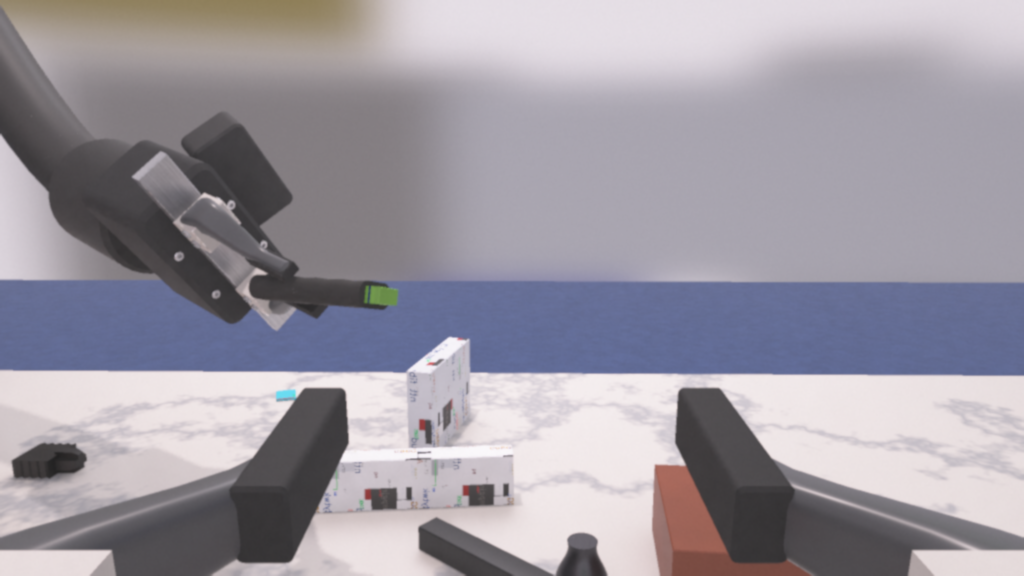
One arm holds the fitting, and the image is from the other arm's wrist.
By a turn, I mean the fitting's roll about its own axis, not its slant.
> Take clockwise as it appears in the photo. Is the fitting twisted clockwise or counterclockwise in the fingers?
Counterclockwise

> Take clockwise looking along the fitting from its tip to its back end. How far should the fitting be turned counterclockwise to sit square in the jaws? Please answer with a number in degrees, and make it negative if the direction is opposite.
-32

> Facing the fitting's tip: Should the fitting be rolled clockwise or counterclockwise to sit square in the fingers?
Clockwise
